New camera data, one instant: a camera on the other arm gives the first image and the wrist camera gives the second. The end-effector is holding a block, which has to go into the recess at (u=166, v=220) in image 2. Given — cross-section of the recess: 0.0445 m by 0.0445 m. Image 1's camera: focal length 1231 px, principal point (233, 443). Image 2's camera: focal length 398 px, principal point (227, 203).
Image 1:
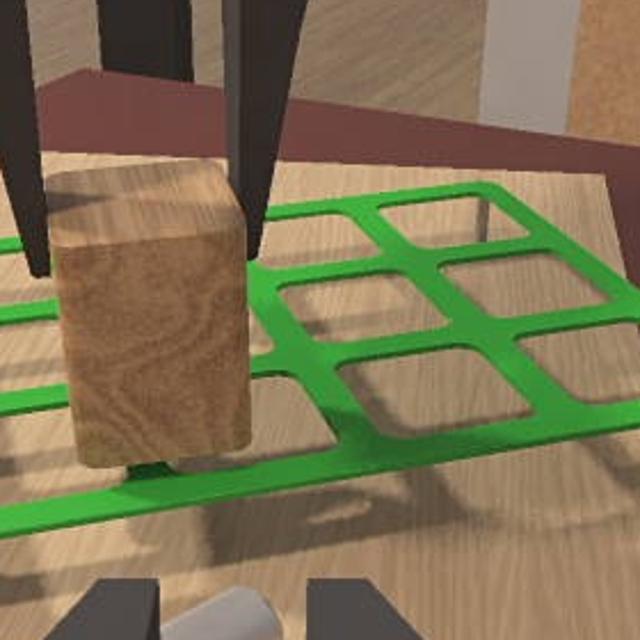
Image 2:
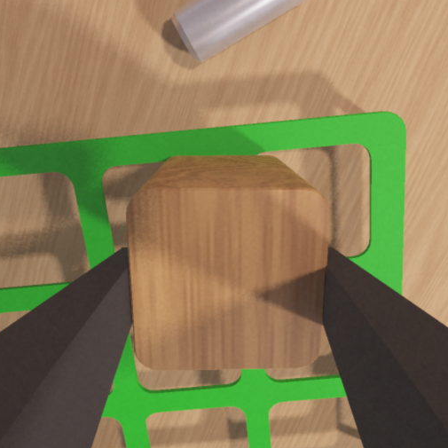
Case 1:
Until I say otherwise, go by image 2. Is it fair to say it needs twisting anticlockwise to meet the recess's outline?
Yes

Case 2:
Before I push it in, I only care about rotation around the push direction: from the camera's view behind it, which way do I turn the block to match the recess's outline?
Counterclockwise

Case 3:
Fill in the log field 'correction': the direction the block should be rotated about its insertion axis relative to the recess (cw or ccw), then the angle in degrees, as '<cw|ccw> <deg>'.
ccw 5

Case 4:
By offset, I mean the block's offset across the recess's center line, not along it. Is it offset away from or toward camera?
Toward

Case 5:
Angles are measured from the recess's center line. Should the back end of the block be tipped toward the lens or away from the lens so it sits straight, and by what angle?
Away from the lens, 2°

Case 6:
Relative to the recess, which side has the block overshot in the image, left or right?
Right

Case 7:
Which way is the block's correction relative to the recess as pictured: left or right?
Left

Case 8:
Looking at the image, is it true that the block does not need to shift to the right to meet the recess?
Yes
